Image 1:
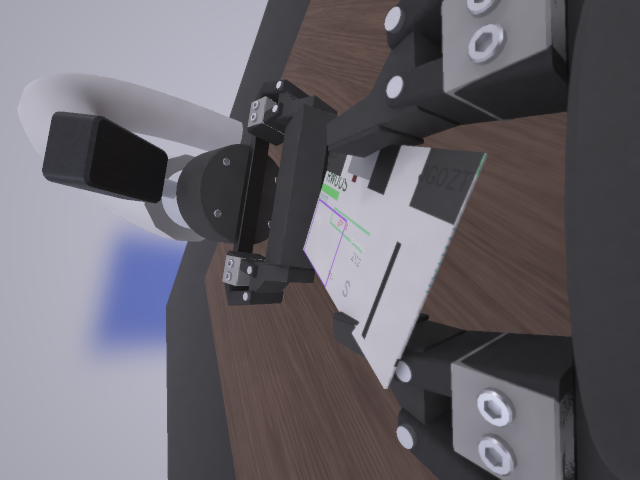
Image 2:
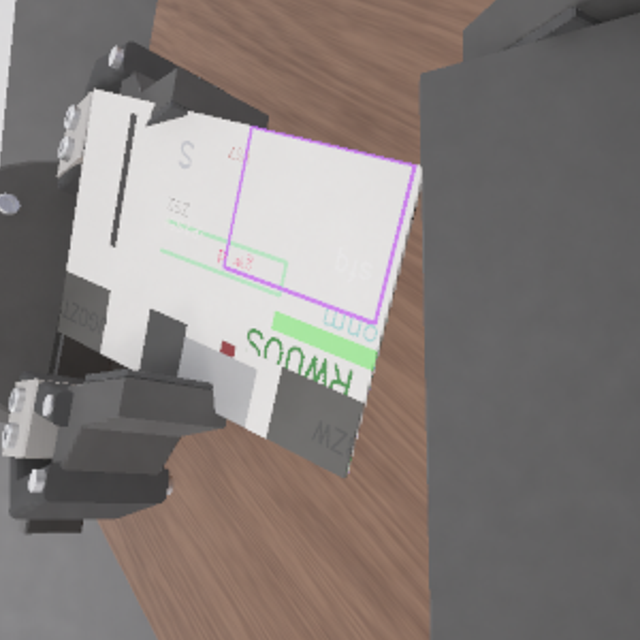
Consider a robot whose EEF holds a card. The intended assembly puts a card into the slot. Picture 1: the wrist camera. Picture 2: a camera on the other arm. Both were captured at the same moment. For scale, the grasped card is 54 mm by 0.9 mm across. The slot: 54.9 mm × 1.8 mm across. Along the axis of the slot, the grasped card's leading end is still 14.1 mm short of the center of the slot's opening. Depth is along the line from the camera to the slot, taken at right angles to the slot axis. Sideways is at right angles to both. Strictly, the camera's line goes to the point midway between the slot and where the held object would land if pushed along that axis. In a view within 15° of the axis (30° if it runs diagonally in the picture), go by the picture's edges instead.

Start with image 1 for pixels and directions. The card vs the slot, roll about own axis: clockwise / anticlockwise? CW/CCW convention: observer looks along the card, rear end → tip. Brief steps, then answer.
Across its tip, its midline runs from [304, 247] to [336, 143]
Matched to the slot, that would run from [306, 247] to [333, 142]
So it's rolled about 2° clockwise
=> clockwise

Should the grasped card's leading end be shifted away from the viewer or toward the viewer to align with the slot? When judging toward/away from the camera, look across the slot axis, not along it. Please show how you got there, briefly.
Image 1: tip at [319, 197], slot at [321, 195]
Image 2: tip at [383, 330], slot at [476, 355]
Let g be the gap along the axis, d the offset away from image 1's camera, and s the offset downward in image 1
s ≈ 0.8 mm
In image 1 it looks -1.3 mm out along the axis: 0.39 g + 0.92 d - 0.01 s = -1.3
In image 2 it looks 15.2 mm out along the axis: 0.89 g - 0.37 d - 0.25 s = 15.2
Solving: g = 14.2 mm, d = -7.4 mm
=> away

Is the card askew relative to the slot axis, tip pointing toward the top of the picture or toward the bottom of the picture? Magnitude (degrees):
16 degrees up

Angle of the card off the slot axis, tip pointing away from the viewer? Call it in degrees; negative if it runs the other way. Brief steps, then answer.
Tip at [319, 197]
50 mm back along its center line: [361, 230]
If it were straight, that would be at [376, 175]
The difference has a component of 27.5 px toward the viewer
At about 2.76 px/mm, that's 27.5 / 2.76 = 10.0 mm
Its rear end leans asin(10.0 / 50) = 12° that way, so its tip points away from the viewer
=> 12

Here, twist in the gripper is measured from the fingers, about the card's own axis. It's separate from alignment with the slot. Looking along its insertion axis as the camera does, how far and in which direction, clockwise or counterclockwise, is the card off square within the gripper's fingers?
It's 14° clockwise off square in the fingers.

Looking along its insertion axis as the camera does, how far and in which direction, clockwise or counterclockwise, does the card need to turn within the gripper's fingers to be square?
It needs to turn 14° counterclockwise in the fingers.
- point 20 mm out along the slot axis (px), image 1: [337, 188]
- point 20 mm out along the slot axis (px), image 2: [376, 359]
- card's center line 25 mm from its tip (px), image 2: [275, 289]
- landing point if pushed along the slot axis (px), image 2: [458, 326]
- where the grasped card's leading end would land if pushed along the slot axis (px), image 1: [309, 201]

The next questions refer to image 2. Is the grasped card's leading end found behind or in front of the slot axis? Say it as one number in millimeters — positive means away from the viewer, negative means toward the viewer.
-5.6

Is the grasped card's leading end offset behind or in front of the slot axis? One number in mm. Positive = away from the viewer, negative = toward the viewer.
-5.6
